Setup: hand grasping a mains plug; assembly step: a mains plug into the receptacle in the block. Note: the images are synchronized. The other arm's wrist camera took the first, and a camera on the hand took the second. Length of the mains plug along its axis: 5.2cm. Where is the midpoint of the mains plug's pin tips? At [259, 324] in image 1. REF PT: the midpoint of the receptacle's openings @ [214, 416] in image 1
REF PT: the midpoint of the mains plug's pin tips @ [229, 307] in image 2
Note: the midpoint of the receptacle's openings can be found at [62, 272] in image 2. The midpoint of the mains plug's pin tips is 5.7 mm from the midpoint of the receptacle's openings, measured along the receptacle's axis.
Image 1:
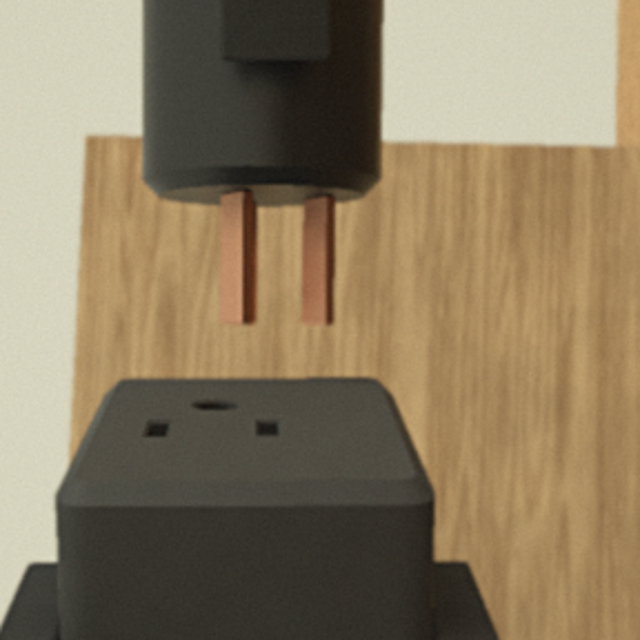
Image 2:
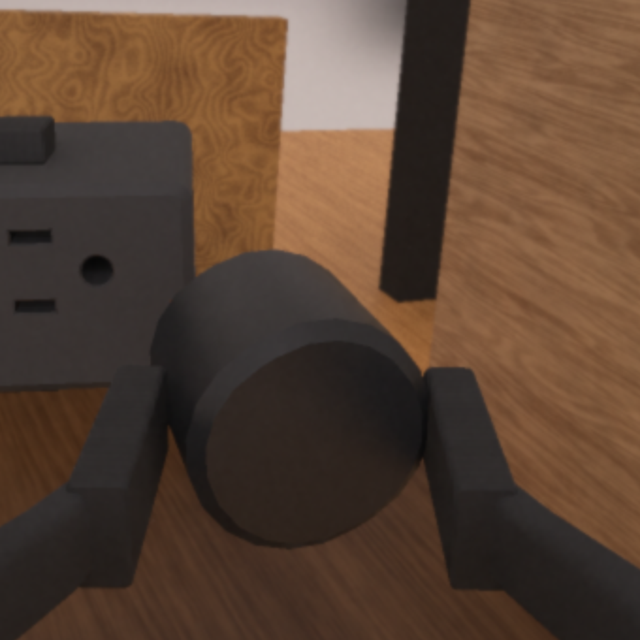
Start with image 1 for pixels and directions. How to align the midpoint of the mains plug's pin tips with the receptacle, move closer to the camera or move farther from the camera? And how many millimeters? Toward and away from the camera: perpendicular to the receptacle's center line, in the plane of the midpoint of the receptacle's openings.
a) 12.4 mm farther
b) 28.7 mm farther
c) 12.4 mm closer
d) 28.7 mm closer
d
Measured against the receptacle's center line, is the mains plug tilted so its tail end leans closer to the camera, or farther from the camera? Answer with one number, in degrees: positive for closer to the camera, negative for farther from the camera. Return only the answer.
-11
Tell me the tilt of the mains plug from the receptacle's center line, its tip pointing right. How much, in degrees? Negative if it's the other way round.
-1
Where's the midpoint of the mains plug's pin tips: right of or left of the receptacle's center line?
Right
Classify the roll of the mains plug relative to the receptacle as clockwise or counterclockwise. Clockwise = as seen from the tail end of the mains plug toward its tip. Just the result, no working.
Counterclockwise
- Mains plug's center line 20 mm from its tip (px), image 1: [260, 179]
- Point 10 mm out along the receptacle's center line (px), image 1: [213, 333]
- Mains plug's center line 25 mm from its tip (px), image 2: [265, 363]
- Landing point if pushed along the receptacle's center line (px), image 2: [228, 296]
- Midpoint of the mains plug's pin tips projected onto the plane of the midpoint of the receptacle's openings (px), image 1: [260, 365]
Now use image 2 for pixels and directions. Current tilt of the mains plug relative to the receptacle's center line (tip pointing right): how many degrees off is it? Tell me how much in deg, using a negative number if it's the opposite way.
-11
